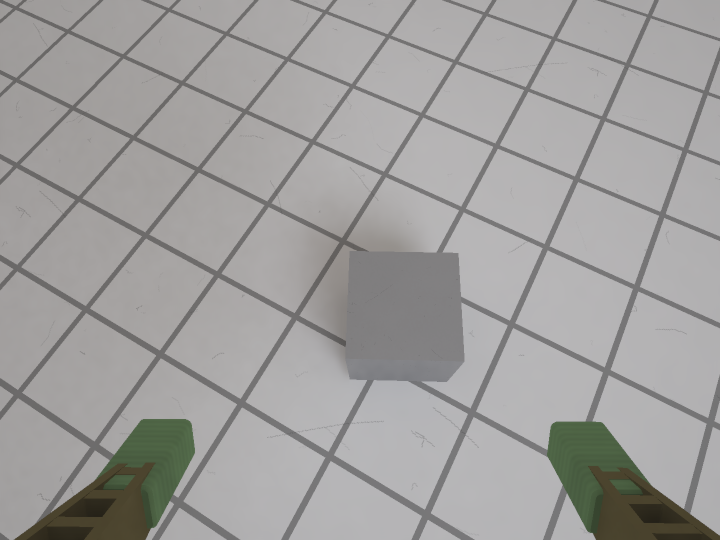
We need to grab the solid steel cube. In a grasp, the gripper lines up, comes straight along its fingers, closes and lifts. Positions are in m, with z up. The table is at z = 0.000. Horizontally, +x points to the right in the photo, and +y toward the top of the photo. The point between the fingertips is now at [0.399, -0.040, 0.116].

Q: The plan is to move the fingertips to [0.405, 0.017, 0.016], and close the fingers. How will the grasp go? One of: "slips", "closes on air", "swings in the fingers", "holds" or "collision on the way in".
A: holds

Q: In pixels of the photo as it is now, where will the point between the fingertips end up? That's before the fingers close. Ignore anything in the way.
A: [381, 314]

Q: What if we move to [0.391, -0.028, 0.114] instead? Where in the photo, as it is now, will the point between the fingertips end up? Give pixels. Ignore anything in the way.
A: [328, 380]

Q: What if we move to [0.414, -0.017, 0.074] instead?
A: [420, 365]

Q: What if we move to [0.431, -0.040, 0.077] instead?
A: [488, 446]
